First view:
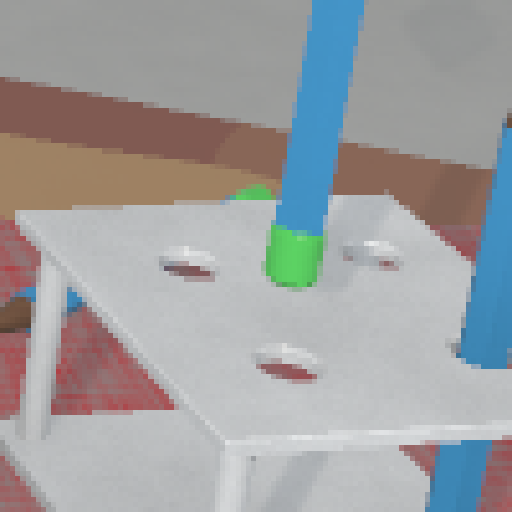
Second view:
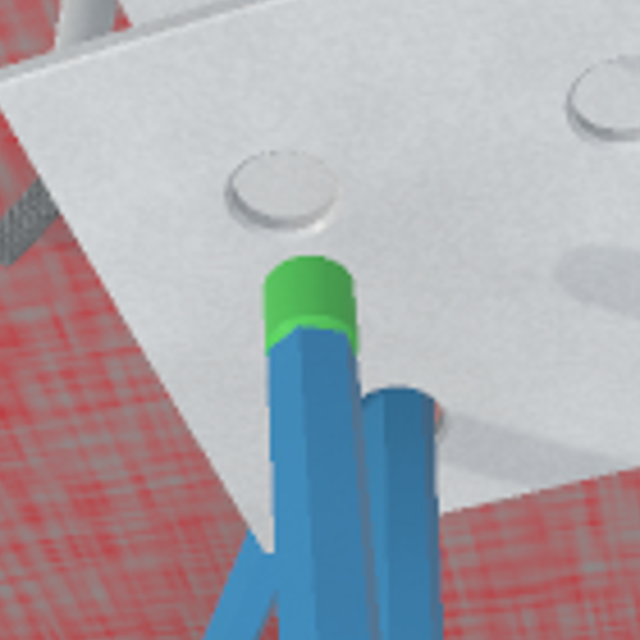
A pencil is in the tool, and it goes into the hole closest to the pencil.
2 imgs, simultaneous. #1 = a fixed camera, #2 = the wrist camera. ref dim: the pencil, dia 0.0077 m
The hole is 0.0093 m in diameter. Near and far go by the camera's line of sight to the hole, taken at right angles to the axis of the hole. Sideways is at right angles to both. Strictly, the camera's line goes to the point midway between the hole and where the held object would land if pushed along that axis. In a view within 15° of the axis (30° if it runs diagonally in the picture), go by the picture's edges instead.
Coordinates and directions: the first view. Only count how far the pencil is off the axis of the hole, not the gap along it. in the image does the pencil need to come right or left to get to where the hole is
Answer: right
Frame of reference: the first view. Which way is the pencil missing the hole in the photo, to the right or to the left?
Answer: It's missing it to the left.
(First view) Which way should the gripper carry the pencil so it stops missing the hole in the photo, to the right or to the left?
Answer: It should carry it to the right.
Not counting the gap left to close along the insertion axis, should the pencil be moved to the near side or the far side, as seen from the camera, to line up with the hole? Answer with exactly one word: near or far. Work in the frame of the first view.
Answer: near
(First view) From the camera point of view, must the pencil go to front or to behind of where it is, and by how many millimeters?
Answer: To front, 2.0 mm
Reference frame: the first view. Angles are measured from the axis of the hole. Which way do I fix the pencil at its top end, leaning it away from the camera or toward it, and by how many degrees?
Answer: Toward the camera, 3°
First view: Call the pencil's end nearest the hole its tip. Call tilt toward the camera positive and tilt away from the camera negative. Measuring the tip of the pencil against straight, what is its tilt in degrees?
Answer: +3°
